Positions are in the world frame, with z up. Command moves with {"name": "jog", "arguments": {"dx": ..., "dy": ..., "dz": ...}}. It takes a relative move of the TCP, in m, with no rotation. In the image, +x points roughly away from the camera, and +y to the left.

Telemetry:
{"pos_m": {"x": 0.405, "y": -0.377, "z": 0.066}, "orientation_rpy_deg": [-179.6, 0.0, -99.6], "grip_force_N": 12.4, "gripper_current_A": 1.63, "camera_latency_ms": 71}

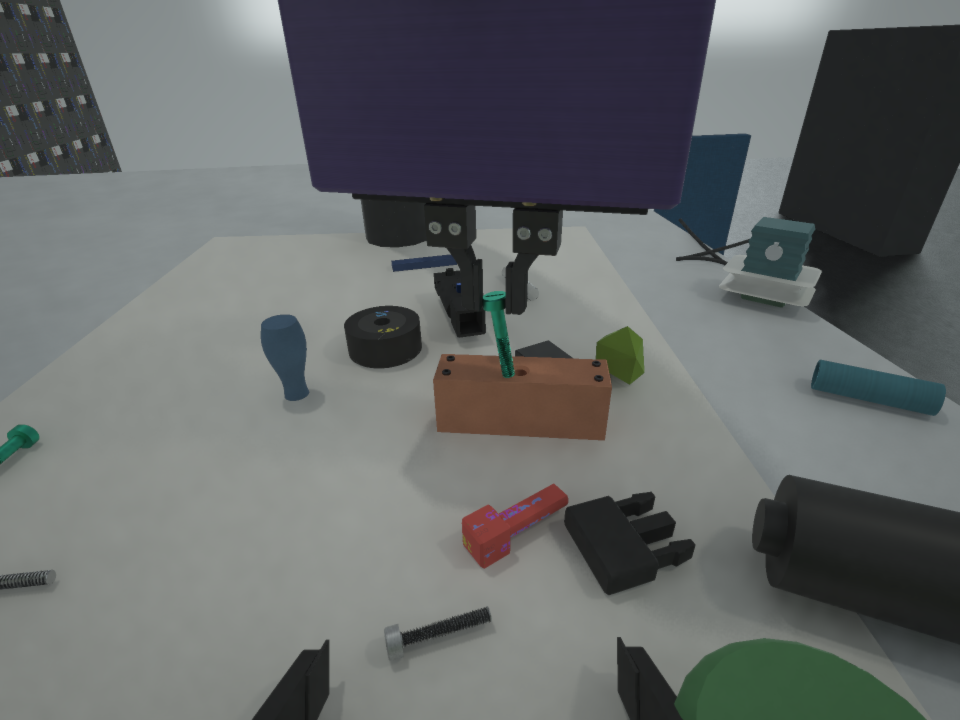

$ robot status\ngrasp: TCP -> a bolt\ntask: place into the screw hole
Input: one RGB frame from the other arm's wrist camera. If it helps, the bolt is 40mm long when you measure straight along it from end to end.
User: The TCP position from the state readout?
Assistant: {"x": 0.405, "y": -0.377, "z": 0.066}

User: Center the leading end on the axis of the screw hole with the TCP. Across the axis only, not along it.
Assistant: {"name": "jog", "arguments": {"dx": 0.005, "dy": -0.005, "dz": 0.000}}

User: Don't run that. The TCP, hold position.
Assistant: {"name": "jog", "arguments": {"dx": 0.000, "dy": 0.000, "dz": 0.000}}
